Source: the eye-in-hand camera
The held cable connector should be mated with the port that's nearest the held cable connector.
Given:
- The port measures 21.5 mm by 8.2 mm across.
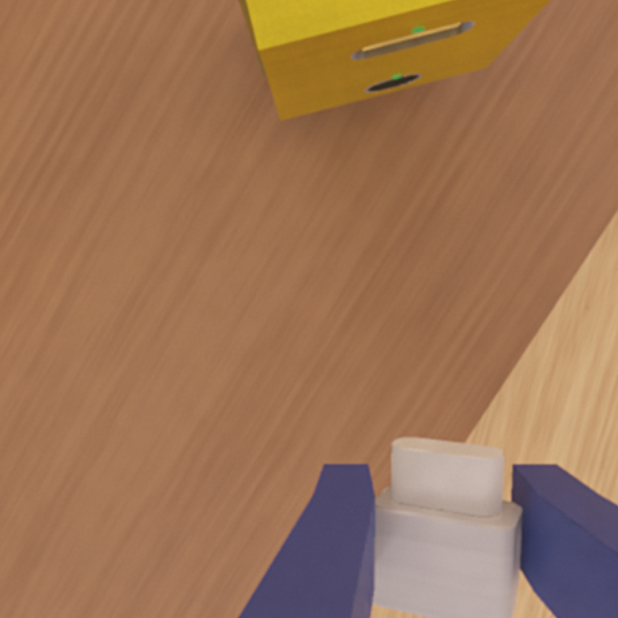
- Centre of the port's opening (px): (412, 41)
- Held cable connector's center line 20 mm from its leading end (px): (444, 547)
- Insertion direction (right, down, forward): [-0.24, -0.96, -0.13]
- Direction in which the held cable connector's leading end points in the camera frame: [0.00, -0.99, -0.15]
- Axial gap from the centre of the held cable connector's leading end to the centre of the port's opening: 72.0 mm
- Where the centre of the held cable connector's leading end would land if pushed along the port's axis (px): (357, 59)

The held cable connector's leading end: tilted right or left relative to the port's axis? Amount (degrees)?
14° right

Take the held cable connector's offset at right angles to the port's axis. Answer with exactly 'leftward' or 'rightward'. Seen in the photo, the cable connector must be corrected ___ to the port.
rightward

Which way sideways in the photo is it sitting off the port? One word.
left

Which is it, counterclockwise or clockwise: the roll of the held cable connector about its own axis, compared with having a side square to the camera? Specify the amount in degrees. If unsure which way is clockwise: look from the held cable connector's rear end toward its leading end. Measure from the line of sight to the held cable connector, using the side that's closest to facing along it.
14° counterclockwise

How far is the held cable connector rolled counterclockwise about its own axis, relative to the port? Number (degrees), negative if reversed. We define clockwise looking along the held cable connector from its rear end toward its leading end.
24

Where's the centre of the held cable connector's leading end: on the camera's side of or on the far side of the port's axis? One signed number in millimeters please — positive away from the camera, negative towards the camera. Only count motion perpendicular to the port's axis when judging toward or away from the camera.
1.1

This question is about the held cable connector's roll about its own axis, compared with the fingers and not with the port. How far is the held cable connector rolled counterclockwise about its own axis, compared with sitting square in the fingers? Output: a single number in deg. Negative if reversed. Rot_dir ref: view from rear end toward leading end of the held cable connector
24
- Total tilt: 14°
